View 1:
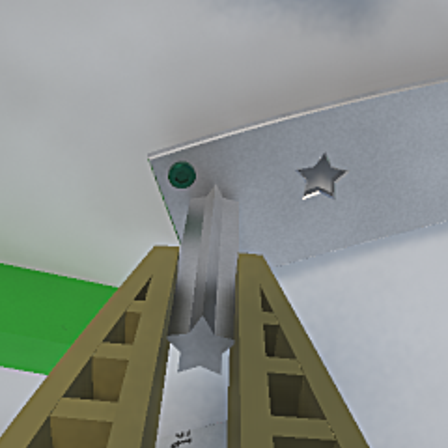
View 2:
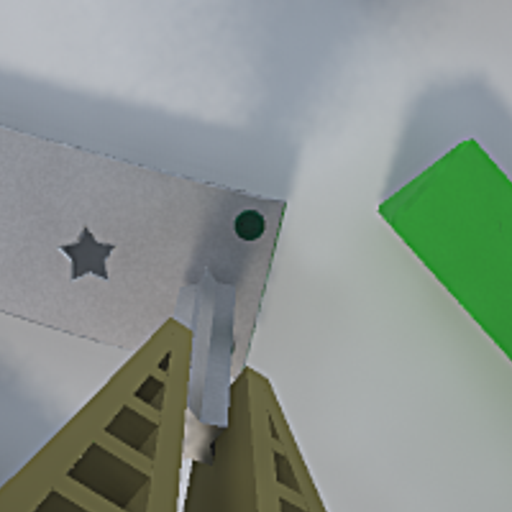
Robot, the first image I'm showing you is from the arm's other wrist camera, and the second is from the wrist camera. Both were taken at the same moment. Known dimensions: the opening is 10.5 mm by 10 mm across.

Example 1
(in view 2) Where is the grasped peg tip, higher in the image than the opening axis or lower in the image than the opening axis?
lower

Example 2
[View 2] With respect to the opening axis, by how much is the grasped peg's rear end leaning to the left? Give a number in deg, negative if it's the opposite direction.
-2

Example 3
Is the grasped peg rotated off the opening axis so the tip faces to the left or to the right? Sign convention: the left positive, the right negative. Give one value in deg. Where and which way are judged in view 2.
2

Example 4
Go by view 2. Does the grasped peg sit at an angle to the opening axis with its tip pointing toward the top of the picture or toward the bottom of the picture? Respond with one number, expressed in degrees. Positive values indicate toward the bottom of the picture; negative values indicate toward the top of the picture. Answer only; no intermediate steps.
-9

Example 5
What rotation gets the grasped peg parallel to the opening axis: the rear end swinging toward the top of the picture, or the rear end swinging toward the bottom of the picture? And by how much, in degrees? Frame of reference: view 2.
up, 9°

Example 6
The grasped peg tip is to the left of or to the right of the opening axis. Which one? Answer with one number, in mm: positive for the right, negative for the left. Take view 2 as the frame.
22.3

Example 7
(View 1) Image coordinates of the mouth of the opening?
(321, 178)

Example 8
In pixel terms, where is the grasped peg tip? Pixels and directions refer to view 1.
(214, 207)

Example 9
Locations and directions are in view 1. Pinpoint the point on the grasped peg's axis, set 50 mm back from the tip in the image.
(201, 337)

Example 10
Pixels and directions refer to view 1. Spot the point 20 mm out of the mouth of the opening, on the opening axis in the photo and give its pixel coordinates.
(345, 225)

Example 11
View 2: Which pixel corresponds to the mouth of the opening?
(87, 256)

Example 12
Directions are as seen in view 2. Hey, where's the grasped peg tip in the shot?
(208, 295)

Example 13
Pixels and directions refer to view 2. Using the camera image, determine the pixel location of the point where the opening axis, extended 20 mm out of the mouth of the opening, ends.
(59, 273)

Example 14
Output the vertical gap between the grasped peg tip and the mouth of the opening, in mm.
1.0 mm

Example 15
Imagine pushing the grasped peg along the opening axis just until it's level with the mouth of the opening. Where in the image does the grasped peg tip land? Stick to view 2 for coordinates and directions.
(209, 294)

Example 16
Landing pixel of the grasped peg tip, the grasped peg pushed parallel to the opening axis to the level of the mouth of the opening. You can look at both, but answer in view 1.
(213, 205)
